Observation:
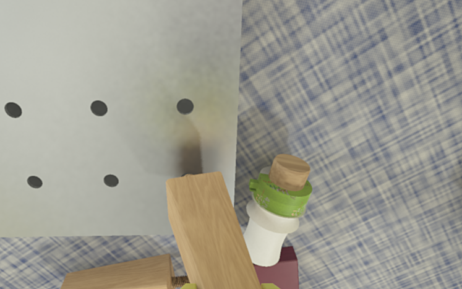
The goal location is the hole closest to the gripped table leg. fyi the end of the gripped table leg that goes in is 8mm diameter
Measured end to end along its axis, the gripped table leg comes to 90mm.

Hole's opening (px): [187, 179]
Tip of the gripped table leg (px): [188, 179]
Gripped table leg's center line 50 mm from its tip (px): [212, 250]
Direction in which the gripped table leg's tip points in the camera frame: [-0.22, -0.55, 0.81]
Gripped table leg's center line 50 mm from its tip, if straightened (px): [186, 244]
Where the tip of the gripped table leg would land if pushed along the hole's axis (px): [188, 176]
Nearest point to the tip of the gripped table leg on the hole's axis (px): [187, 182]
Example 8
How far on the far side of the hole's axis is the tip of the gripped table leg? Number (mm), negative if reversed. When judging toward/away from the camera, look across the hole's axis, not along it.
-2.0
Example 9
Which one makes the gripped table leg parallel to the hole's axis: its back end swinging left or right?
Left
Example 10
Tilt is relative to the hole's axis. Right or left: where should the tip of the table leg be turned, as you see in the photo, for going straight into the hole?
right
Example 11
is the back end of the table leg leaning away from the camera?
yes
